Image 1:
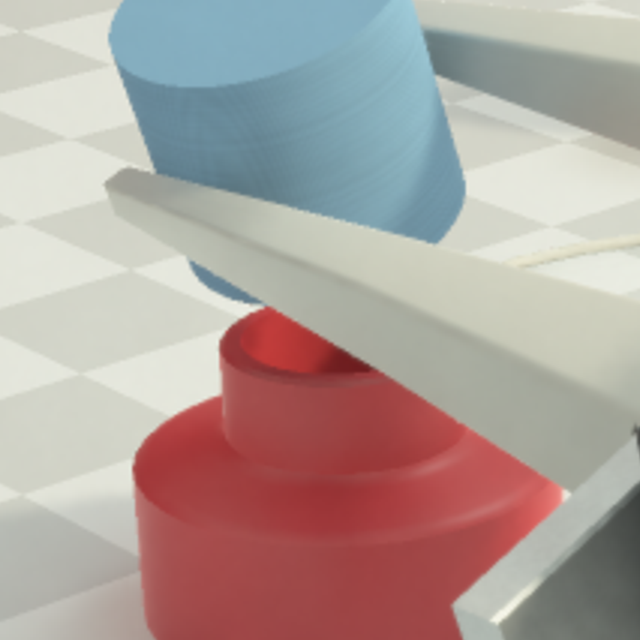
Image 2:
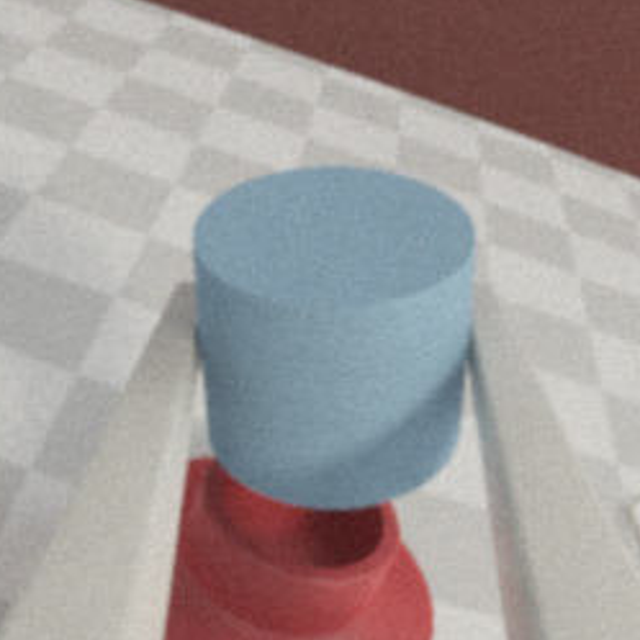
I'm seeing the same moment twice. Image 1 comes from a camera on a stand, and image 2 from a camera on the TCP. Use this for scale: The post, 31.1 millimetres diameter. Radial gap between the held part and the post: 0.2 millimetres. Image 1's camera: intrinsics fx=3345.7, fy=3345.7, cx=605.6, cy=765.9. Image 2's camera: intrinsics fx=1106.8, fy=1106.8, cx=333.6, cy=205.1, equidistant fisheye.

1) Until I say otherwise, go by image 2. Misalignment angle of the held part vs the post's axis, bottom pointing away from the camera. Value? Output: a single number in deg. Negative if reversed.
6

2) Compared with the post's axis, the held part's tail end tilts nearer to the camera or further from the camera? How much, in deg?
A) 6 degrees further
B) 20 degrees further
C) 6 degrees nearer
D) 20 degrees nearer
C
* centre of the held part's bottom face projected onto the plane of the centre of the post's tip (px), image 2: (300, 498)
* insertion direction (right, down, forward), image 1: [0.01, 0.88, 0.48]

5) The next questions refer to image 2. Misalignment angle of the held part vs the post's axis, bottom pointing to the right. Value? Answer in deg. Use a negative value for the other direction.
18

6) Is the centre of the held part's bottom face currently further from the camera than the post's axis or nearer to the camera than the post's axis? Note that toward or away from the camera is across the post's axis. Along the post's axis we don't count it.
further

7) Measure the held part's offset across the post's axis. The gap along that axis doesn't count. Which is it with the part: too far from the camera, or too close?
Too far from the camera, 1 mm.
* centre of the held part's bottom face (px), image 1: (326, 219)
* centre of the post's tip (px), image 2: (304, 504)
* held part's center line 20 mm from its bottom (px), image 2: (334, 305)
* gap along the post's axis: 15 mm
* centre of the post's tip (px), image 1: (342, 336)
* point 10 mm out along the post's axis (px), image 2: (326, 456)
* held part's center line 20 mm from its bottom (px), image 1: (281, 83)
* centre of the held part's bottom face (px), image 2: (334, 423)
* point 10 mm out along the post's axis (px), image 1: (338, 260)
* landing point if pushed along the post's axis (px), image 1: (332, 335)

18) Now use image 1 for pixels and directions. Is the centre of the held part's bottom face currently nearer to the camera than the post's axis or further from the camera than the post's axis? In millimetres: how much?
0 mm

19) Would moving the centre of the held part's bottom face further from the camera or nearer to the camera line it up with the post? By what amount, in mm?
0 mm

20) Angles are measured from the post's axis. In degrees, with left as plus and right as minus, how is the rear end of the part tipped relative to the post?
+13°

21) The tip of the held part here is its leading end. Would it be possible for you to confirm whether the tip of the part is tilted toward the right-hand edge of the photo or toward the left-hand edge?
It is tilted toward the right-hand edge.
